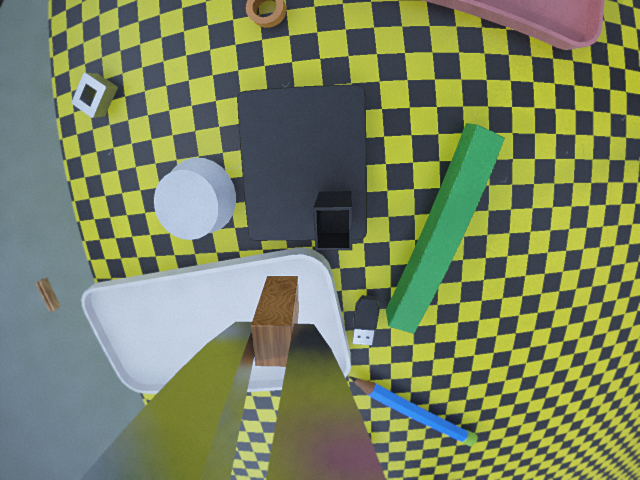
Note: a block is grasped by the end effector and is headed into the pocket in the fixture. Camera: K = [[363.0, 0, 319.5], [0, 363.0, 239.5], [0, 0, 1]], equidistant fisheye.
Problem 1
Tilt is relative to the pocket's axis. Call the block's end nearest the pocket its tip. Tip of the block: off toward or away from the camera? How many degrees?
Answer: Away, 4.0°

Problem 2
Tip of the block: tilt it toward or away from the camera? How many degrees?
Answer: Toward, 4.0°

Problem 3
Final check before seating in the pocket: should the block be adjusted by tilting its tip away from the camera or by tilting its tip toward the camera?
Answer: It should be adjusted by tilting its tip 4.0° toward the camera.

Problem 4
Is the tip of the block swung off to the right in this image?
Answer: No.

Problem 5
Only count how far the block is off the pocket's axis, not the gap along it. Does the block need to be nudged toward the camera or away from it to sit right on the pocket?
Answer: Toward it

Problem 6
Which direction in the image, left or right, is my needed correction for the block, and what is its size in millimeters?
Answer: Right, 13.4 mm

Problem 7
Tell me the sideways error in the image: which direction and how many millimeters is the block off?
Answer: Left, 13.4 mm
